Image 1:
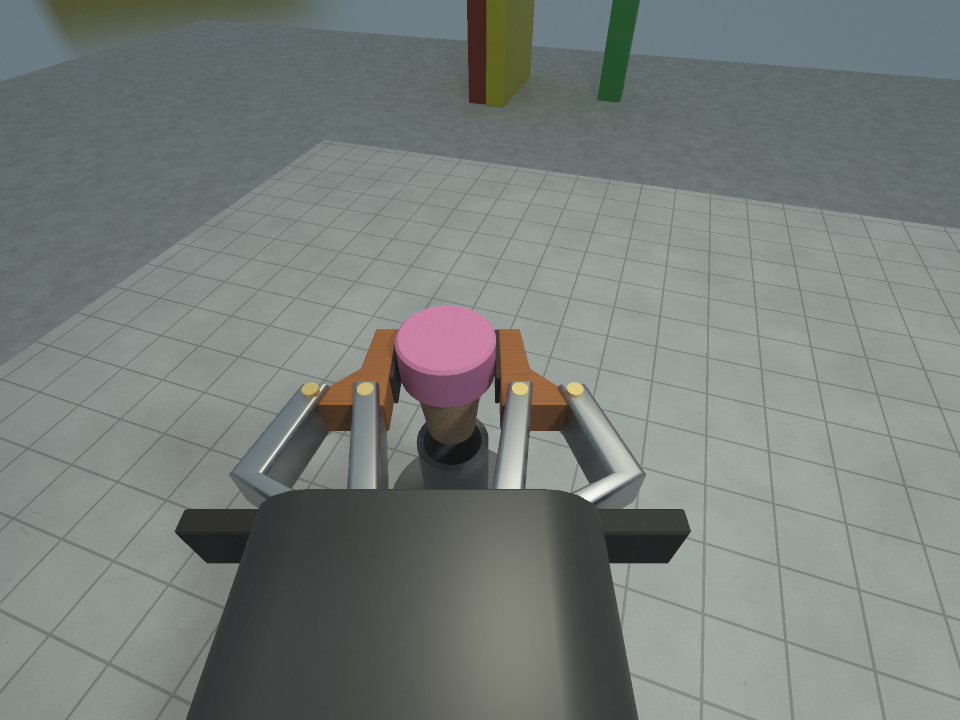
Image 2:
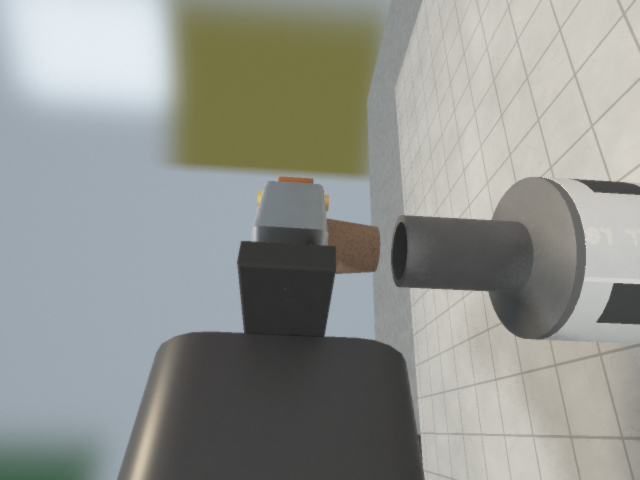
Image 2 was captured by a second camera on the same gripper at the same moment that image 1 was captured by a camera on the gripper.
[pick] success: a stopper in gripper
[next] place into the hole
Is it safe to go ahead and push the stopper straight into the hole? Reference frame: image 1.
Yes. It's lined up and straight, so guide it straight in.

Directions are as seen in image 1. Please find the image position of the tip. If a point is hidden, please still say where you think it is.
[451, 424]

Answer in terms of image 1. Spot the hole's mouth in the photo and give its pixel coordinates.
[452, 439]

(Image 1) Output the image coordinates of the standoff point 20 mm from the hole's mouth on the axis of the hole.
[449, 405]

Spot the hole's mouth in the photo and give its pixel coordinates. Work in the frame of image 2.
[399, 251]

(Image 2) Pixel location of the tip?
[375, 249]

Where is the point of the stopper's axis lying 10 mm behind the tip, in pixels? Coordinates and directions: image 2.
[348, 247]

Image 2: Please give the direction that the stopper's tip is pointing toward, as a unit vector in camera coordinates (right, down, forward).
[1.00, 0.06, 0.06]

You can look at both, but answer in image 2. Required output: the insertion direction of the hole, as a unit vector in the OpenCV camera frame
[1.00, 0.05, 0.05]

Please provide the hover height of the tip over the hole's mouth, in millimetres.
9.0

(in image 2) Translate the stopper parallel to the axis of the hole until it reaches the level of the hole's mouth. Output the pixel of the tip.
[399, 250]

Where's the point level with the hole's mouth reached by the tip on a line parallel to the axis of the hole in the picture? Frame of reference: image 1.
[452, 439]

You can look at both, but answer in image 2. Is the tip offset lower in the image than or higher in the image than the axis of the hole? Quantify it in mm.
0.2 mm higher
